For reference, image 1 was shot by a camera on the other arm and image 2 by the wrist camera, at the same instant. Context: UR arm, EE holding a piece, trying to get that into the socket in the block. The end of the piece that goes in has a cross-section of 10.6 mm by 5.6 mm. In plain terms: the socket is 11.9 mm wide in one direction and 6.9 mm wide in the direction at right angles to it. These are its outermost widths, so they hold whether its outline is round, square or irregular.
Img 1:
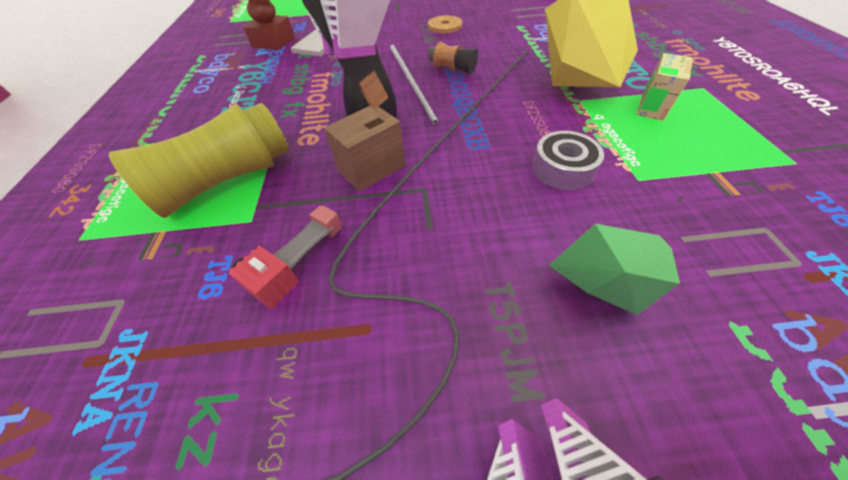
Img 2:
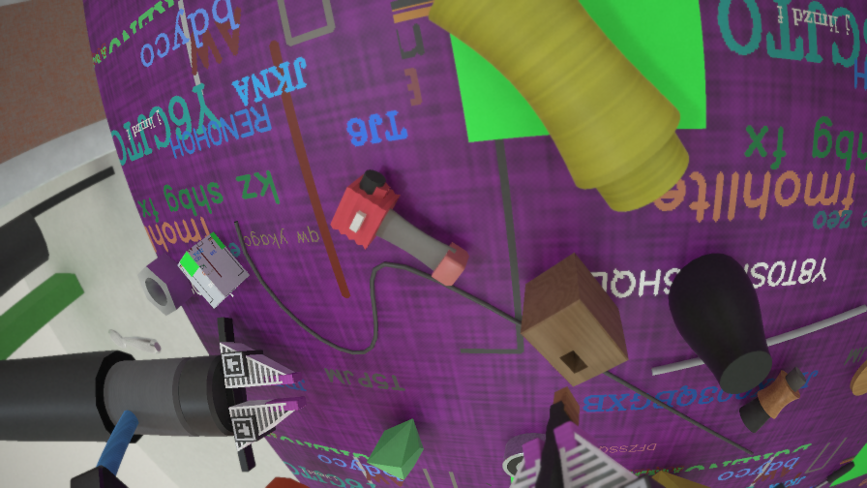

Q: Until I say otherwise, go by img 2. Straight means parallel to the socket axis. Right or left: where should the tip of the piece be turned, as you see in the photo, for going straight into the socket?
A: left
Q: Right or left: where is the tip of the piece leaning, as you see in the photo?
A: right
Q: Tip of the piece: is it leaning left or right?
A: Right.
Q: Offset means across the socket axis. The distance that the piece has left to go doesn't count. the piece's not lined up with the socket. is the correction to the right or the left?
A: to the right
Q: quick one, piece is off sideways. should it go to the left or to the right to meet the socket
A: to the right
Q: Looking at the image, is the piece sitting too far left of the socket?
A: Yes
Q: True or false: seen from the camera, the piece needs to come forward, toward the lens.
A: True
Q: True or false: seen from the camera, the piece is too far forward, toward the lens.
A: False
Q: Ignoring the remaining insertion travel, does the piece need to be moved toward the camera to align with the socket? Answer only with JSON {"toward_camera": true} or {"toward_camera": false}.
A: {"toward_camera": true}
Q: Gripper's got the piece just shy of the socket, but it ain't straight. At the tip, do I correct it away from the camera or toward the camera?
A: Toward
